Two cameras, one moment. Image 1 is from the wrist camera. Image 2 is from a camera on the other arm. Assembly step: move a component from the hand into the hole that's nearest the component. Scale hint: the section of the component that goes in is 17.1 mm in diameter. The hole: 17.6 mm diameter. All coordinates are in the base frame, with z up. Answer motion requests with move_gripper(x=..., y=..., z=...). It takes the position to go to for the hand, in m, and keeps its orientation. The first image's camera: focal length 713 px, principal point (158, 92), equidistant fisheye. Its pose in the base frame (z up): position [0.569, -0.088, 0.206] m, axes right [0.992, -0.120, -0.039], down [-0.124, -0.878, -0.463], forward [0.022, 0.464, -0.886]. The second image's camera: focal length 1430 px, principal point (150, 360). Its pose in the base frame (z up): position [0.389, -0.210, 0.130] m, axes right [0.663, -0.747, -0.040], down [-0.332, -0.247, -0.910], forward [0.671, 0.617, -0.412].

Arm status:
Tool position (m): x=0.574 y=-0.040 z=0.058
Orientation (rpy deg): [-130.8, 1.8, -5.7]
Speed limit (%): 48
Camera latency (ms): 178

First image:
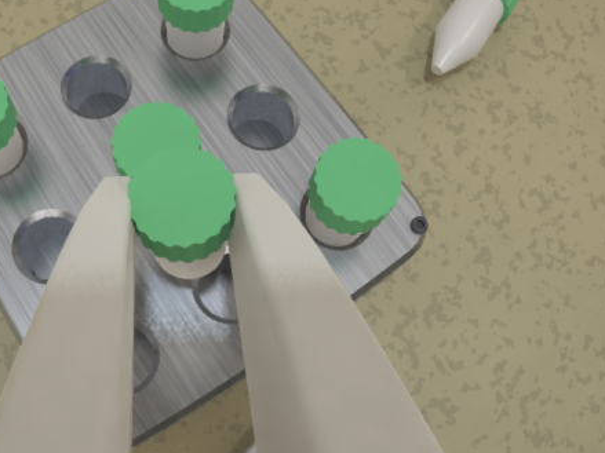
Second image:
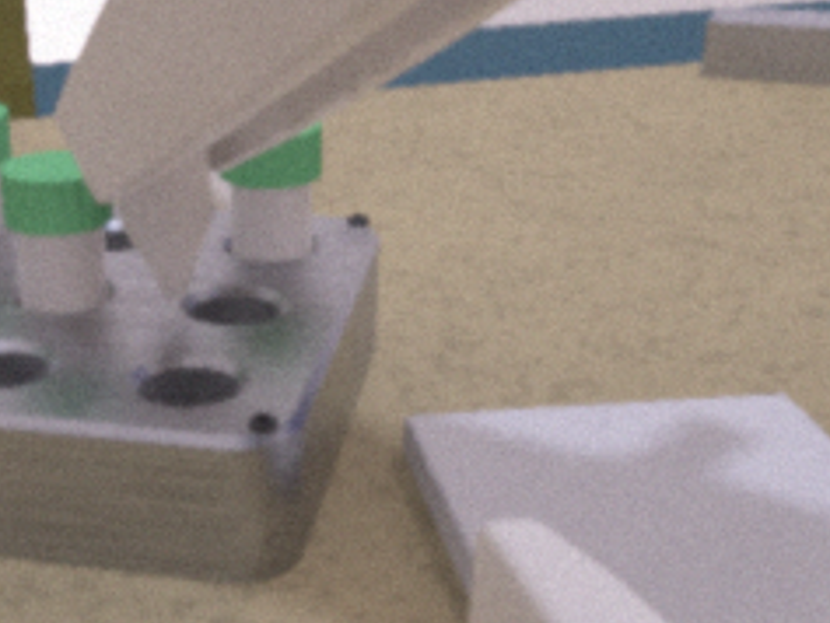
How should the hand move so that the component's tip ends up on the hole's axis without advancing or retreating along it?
move_gripper(x=0.583, y=-0.046, z=0.058)
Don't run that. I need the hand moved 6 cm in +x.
move_gripper(x=0.634, y=-0.040, z=0.058)
